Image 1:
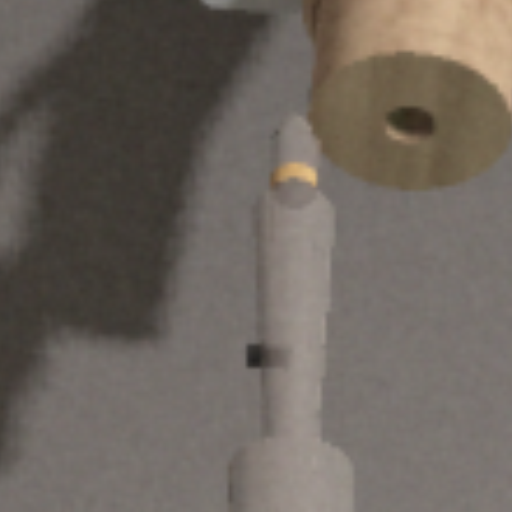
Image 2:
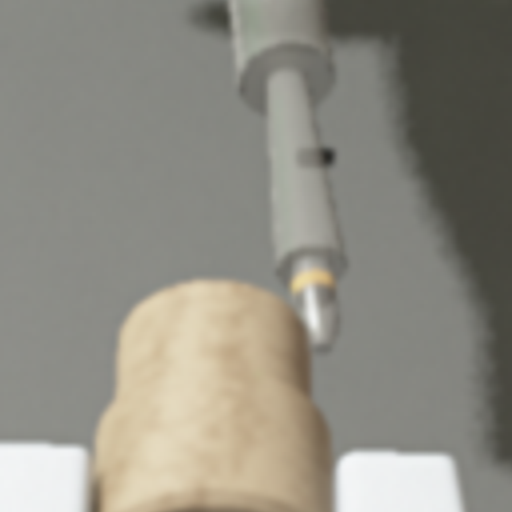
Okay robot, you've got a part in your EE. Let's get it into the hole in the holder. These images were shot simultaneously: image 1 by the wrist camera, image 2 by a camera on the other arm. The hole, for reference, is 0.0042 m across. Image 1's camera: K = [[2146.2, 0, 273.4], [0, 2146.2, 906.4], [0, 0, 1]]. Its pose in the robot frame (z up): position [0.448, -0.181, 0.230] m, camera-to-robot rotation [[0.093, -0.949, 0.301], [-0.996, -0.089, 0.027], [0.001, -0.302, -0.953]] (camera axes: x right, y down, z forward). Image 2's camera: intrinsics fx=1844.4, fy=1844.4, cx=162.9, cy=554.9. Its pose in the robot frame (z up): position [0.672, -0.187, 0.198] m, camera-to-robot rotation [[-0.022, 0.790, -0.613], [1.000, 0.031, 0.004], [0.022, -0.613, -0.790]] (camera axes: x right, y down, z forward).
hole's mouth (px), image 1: (410, 124)
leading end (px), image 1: (295, 121)
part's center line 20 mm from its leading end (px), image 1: (292, 325)
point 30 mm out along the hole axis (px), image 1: (381, 448)
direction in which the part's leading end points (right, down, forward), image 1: [0.01, -0.93, 0.37]
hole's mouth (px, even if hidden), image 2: (214, 349)
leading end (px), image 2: (321, 348)
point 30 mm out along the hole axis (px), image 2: (216, 118)
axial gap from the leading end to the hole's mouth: 0.5 mm
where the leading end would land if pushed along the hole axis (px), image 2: (322, 353)
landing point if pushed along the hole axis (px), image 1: (295, 115)
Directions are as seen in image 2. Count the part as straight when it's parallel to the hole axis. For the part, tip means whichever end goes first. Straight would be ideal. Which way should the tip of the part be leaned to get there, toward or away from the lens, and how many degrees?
Toward the lens, 3.4°
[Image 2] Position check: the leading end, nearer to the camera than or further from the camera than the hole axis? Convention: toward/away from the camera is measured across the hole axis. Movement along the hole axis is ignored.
further
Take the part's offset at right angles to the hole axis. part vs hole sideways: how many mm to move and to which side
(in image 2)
9.2 mm, left
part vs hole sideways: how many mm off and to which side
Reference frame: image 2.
9.2 mm, right
